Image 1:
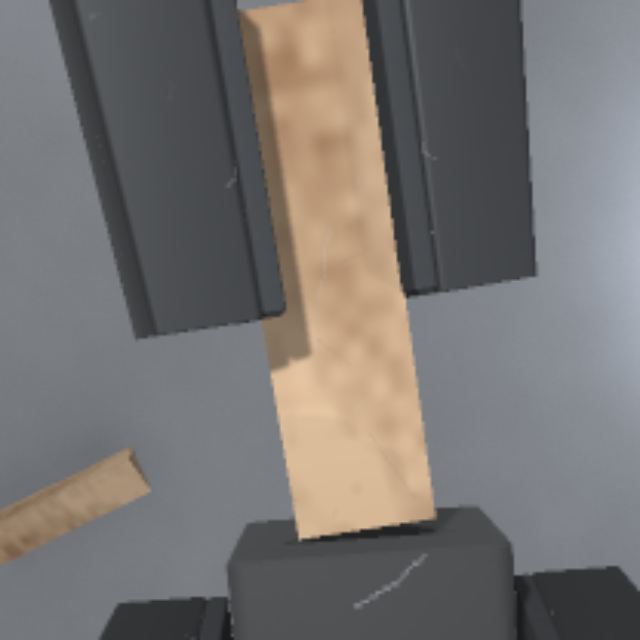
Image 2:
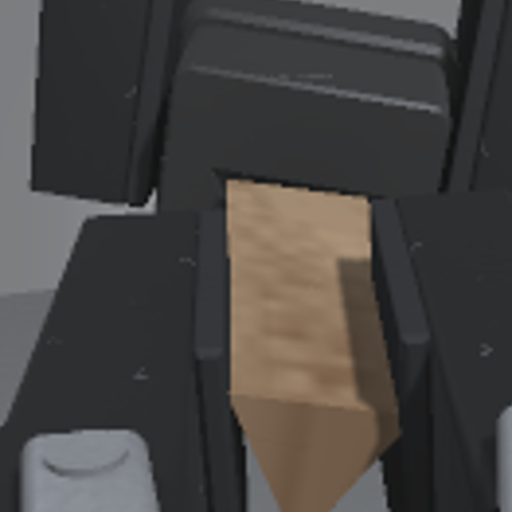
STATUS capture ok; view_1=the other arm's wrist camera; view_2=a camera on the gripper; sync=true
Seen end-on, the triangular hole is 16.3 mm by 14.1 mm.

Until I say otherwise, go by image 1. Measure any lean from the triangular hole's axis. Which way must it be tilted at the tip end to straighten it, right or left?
left
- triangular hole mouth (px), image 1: x=366, y=531
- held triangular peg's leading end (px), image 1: x=366, y=522
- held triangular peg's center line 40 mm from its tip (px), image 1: x=297, y=79
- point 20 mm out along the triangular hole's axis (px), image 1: x=350, y=321
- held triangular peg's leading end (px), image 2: x=291, y=226
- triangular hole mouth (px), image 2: x=291, y=231
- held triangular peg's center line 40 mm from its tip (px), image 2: x=310, y=419
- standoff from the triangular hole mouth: 1.0 mm
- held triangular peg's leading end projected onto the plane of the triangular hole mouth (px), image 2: x=291, y=223
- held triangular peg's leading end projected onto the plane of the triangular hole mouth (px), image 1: x=367, y=532
